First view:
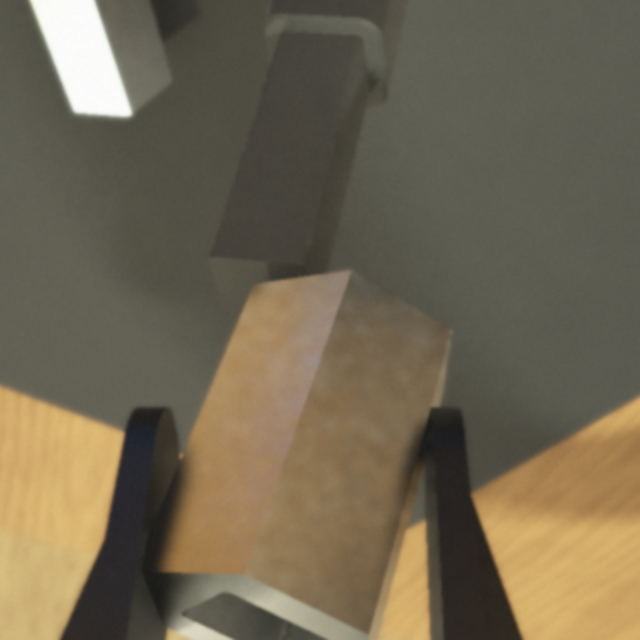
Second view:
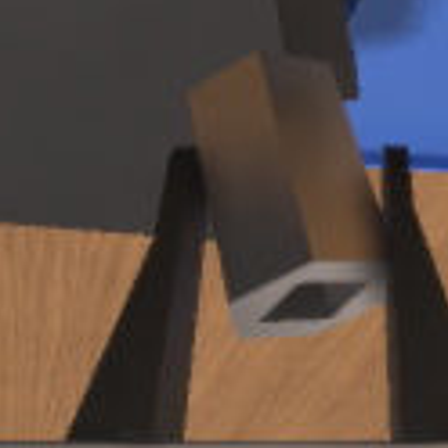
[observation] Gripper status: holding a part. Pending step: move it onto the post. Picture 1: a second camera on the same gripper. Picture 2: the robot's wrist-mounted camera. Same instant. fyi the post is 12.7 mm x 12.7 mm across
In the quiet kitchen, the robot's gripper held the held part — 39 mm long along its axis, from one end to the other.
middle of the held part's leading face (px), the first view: (351, 337)
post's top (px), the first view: (263, 290)
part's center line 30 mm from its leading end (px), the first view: (280, 550)
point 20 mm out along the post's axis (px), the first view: (226, 426)
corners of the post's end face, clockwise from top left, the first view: (207, 256), (305, 265), (317, 322), (225, 313)
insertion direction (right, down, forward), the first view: [0.17, -0.80, 0.58]
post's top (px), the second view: (325, 85)
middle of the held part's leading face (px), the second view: (262, 99)
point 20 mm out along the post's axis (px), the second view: (343, 173)
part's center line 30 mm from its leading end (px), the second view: (300, 247)
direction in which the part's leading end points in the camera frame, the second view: [-0.26, -0.75, 0.61]
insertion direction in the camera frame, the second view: [-0.17, -0.74, 0.65]
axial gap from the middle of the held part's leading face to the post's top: 4 mm
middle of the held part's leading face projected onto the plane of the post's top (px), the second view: (259, 84)
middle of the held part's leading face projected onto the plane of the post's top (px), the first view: (356, 315)

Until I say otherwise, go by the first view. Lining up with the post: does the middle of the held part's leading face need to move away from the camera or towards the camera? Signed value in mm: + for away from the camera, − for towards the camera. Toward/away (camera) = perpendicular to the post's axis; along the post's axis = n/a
-1

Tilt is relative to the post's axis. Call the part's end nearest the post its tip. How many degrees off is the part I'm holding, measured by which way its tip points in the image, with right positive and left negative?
6°

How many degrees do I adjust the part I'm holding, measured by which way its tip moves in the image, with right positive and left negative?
-6°

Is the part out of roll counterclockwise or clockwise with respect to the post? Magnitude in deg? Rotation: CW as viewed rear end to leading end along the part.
clockwise, 35 deg

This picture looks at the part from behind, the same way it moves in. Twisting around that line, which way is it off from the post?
Clockwise.

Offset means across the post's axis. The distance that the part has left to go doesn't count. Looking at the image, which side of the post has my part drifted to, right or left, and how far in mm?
Right, 12 mm
